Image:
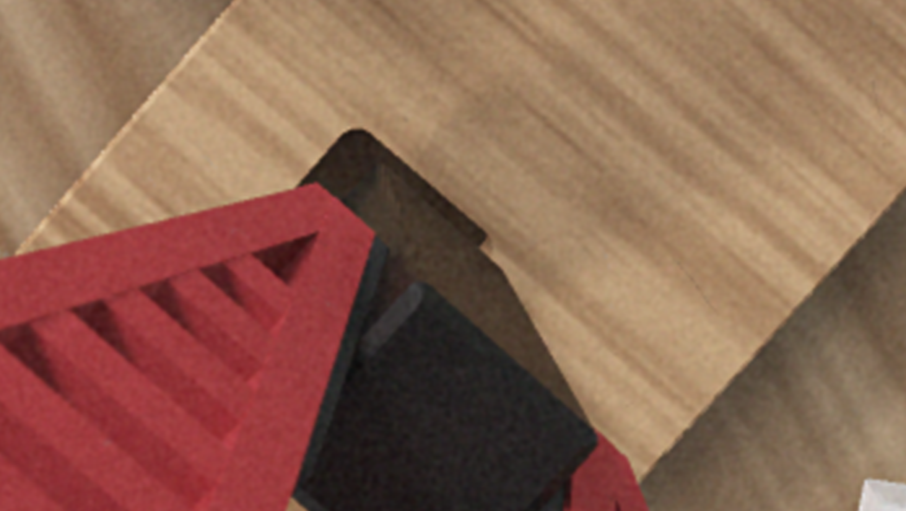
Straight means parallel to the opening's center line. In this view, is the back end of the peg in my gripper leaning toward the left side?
No

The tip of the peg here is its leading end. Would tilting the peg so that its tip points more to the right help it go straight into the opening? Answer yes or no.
yes

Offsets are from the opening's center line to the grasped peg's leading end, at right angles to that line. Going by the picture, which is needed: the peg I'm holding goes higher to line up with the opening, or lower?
higher

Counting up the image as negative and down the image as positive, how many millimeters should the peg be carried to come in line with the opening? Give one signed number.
-1 mm

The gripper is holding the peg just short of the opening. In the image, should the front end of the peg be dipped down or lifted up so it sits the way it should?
up

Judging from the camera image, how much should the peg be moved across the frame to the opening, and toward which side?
2 mm toward the left

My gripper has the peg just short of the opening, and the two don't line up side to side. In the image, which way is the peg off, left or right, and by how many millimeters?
Right, 2 mm
